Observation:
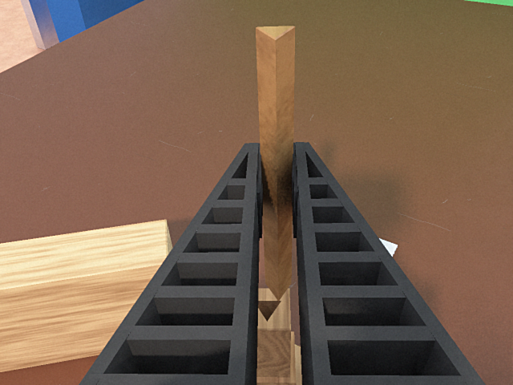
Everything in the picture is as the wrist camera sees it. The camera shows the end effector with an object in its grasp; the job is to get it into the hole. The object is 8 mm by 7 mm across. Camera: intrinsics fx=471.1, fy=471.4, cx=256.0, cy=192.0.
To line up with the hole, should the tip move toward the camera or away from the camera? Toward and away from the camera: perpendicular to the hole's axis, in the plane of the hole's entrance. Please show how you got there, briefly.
Tip at x=278, y=289, hole at x=267, y=307
Gap along the axis ≈ 10.8 mm
Pushed straight in, it lands at x=278, y=311
Its miss has a component of 3.7 px toward the camera
Scale that way ≈ 2.62 px/mm
Offset = 3.7 / 2.62 = 1.4 mm
So: away
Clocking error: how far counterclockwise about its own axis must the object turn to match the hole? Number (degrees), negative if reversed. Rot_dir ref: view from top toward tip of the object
0
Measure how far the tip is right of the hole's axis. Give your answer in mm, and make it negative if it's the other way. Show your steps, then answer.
Tip at x=278, y=289, hole at x=267, y=307
Gap along the axis ≈ 10.8 mm
Pushed straight in, it lands at x=278, y=311
Its miss has a component of 11.3 px right
Scale that way ≈ 3.13 px/mm
Offset = 11.3 / 3.13 = 3.6 mm
So: 3.6
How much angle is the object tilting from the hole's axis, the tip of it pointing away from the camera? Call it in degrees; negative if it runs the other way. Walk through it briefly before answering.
If it were straight, the object would be seen about 38° from end-on
It's seen about 39° from end-on
Its top leans 39 - 38 = 1° away from the camera, so its tip points toward the camera
So: -1
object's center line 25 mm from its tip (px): x=277, y=229
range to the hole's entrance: 15.6 cm
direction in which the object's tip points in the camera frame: [0.04, 0.78, 0.63]
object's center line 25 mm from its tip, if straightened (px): x=277, y=231
